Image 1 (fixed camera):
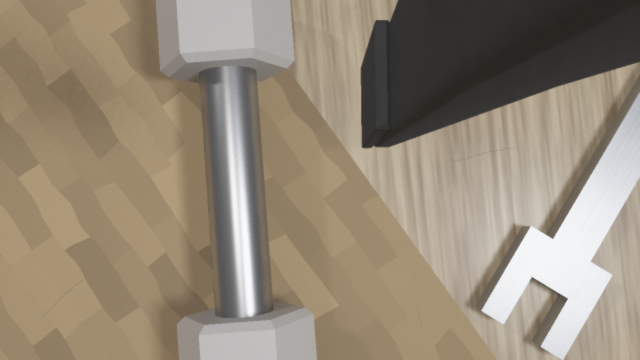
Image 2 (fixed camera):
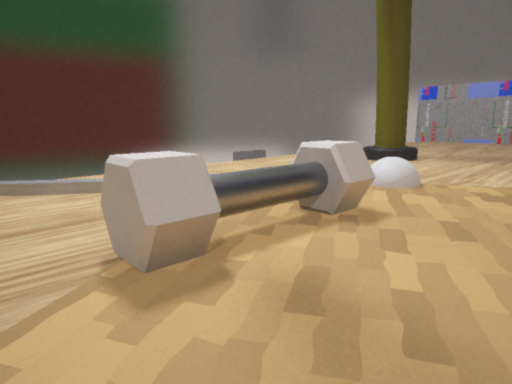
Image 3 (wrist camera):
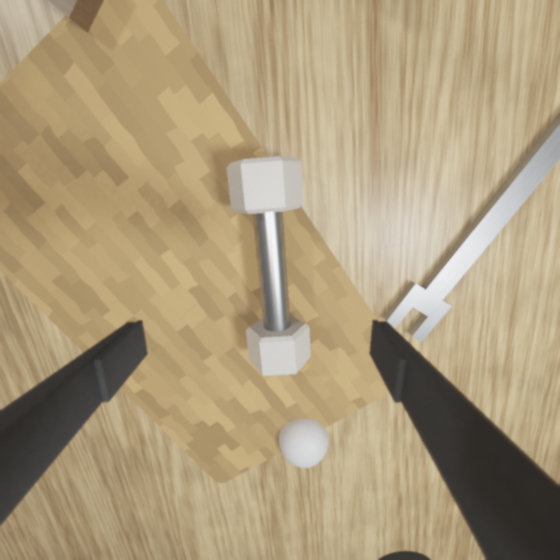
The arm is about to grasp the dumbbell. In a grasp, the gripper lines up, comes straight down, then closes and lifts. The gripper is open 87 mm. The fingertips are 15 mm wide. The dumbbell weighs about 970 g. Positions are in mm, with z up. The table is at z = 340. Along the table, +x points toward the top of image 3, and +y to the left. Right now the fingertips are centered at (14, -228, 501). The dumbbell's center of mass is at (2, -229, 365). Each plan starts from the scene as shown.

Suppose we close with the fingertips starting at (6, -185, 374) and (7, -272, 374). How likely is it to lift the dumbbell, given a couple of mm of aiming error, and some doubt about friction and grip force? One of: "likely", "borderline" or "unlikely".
unlikely

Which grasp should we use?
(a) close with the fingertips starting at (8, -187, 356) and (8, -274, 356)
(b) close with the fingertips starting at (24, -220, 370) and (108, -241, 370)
(a)

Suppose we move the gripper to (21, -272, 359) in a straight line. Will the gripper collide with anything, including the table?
Yes.
